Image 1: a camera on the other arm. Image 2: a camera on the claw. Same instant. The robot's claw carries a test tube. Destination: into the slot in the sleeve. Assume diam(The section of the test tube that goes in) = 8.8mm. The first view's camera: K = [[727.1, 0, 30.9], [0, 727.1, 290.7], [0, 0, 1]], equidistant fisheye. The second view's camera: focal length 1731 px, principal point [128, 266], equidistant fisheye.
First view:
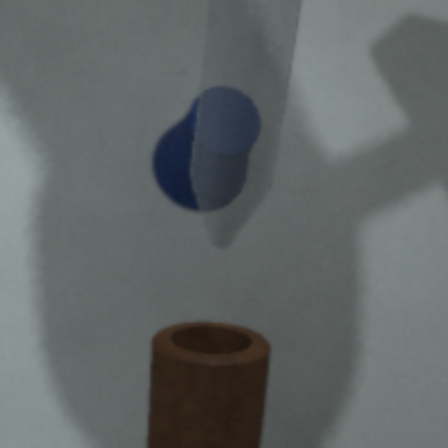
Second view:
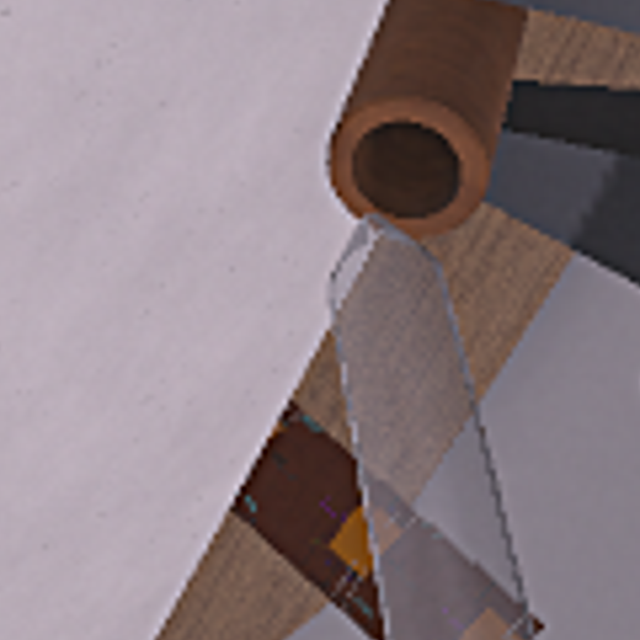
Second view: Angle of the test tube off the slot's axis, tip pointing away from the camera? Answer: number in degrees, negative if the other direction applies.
-0.1
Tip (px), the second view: [372, 224]
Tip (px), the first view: [220, 243]
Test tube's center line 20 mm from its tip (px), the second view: [410, 398]
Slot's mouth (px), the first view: [211, 339]
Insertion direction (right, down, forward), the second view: [0.30, -0.53, 0.79]
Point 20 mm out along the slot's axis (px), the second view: [361, 304]
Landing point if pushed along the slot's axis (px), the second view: [395, 157]
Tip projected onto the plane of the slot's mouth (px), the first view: [215, 335]
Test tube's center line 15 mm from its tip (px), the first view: [240, 116]
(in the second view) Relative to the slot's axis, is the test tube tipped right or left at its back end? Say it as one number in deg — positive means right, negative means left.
18.8
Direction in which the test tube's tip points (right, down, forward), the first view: [-0.02, 0.82, 0.57]
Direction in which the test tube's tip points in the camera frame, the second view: [-0.02, -0.61, 0.79]
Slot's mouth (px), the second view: [406, 170]
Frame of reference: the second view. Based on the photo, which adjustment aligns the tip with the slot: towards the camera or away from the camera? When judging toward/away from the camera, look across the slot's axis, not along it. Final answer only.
Away
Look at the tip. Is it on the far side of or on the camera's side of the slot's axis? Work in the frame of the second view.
Camera's side
